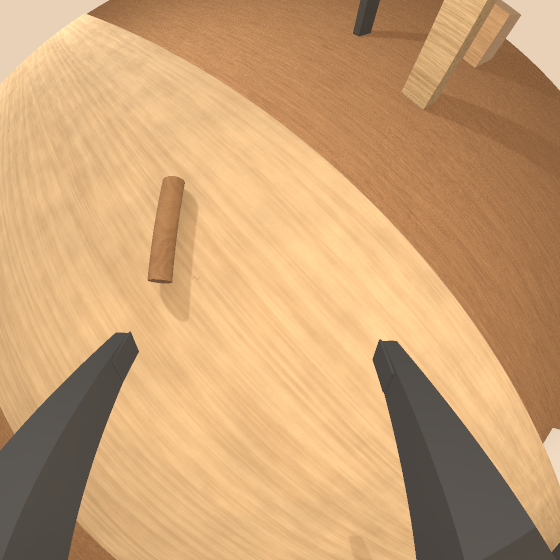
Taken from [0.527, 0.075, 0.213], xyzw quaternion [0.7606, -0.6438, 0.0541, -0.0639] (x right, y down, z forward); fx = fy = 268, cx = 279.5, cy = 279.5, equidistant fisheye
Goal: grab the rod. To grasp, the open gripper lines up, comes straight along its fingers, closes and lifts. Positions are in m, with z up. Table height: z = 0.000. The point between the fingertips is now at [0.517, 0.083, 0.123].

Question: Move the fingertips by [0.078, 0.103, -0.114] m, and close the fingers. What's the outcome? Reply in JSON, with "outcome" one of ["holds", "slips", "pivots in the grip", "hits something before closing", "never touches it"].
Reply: {"outcome": "holds"}

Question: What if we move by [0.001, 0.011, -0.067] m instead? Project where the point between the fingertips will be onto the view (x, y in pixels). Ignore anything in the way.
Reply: [244, 335]

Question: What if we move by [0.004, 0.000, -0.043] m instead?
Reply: [260, 335]

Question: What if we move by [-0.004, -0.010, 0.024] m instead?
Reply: [275, 382]

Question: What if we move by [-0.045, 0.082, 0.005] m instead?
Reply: [53, 402]
